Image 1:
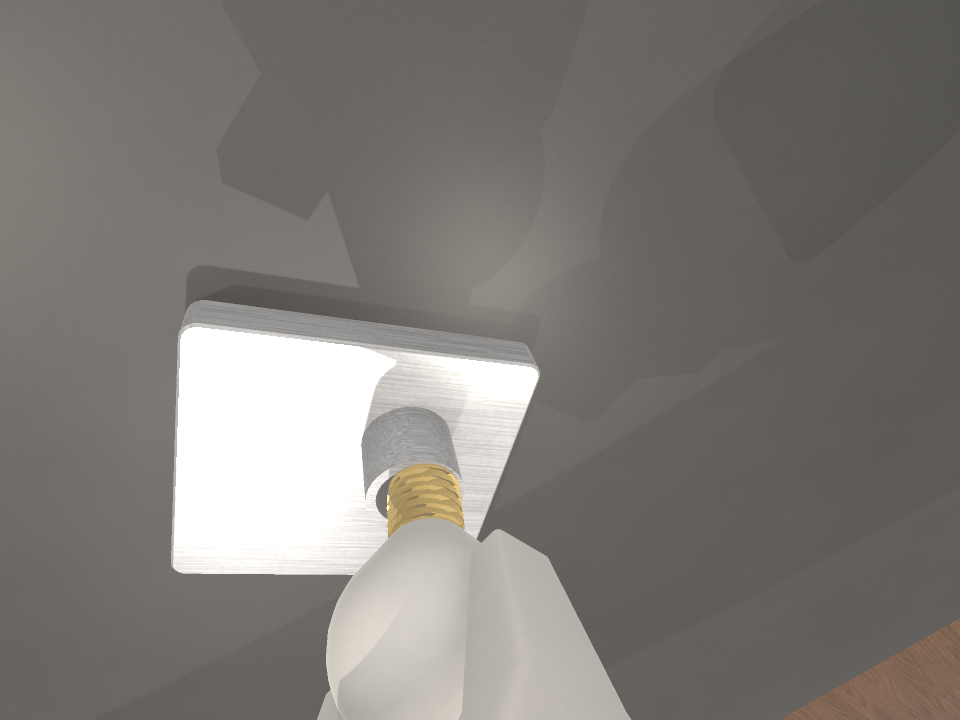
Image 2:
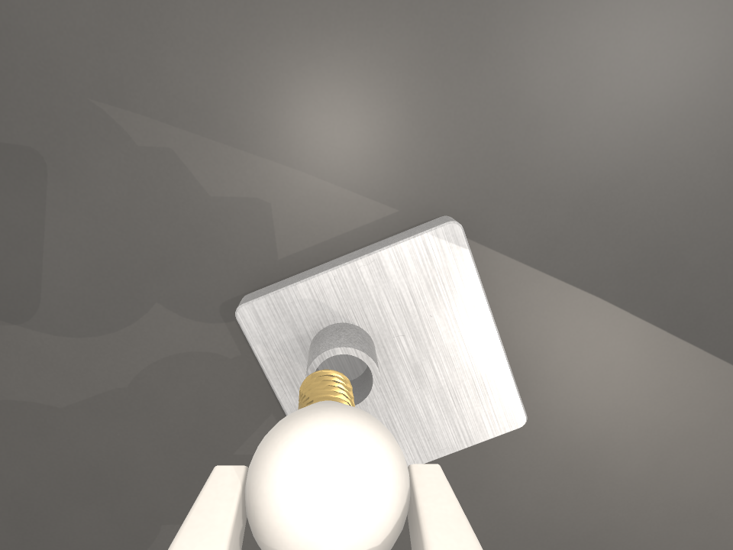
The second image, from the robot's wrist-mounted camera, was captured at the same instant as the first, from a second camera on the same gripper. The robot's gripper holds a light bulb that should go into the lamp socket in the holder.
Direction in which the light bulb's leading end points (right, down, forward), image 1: [-0.13, -0.55, 0.82]
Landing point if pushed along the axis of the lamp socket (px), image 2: [326, 387]
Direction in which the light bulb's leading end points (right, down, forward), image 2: [-0.09, -0.35, 0.93]
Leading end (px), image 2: [326, 391]
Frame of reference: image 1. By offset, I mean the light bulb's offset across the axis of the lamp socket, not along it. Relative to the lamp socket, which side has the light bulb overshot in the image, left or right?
Right
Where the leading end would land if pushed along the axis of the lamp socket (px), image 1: [422, 480]
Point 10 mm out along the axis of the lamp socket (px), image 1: [423, 544]
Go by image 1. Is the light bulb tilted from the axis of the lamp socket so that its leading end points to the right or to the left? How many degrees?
4° right
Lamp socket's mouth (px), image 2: [343, 381]
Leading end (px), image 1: [423, 488]
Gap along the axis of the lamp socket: 2 mm
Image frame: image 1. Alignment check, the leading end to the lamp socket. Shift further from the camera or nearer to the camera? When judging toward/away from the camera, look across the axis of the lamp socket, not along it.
Further
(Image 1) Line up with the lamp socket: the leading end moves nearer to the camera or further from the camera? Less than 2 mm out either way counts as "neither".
Further
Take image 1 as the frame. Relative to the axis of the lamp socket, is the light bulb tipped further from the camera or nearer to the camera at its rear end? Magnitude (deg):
1° nearer
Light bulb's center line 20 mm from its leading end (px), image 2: [327, 454]
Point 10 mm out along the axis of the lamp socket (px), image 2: [343, 406]
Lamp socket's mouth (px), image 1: [415, 497]
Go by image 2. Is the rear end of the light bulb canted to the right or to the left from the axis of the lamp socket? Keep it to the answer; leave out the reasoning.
Right
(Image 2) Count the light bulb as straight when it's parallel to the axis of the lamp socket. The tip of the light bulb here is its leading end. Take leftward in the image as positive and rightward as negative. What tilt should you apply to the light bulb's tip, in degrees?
-2°
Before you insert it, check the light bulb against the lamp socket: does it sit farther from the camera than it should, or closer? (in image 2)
Farther
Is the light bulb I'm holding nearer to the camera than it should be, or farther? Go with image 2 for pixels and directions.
It's farther than it should be.
